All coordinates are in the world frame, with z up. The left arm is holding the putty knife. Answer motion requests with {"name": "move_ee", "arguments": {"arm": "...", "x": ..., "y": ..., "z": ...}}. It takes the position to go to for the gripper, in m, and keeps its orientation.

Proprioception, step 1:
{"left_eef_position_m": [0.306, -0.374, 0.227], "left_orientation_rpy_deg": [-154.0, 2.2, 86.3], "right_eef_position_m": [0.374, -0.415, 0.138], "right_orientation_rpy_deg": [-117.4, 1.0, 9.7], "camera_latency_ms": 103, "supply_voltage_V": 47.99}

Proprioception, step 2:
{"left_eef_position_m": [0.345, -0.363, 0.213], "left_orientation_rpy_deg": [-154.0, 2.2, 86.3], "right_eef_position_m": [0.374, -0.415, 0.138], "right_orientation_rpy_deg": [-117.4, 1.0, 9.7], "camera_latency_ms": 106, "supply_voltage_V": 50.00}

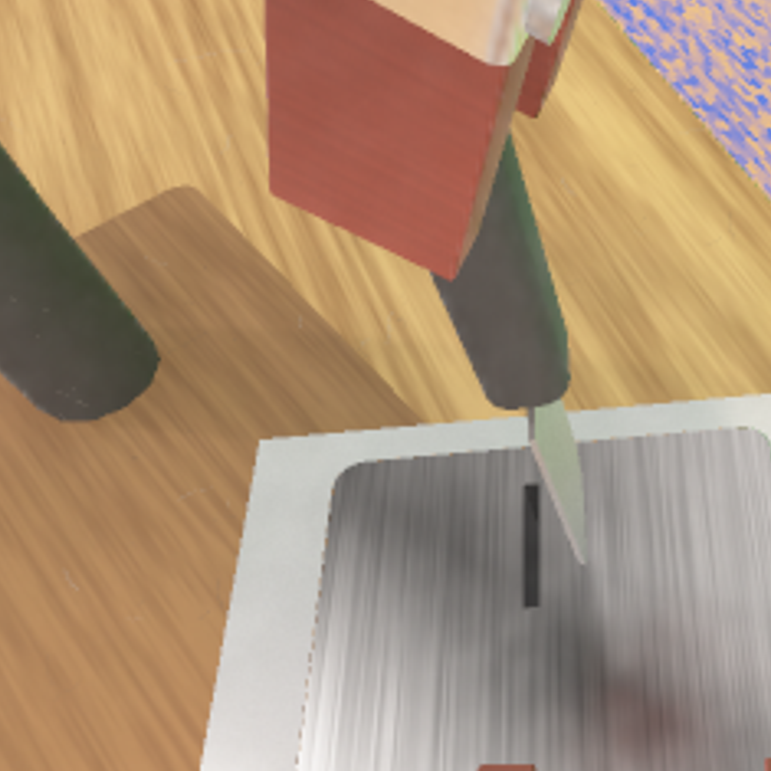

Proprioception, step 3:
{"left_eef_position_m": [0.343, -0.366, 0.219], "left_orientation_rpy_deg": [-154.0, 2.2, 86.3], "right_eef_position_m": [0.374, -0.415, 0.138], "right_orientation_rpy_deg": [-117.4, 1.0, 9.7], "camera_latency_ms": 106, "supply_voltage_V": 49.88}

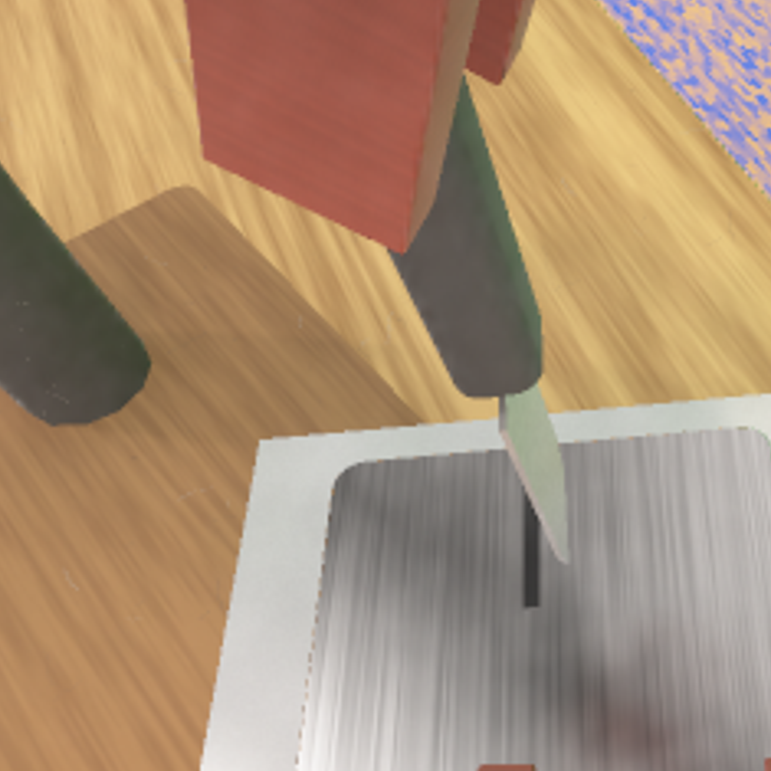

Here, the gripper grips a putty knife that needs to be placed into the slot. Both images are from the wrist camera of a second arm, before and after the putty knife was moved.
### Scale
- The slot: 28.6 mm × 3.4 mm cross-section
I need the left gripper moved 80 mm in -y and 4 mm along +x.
{"name": "move_ee", "arguments": {"arm": "left", "x": 0.347, "y": -0.446, "z": 0.219}}

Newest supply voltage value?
49.88 V
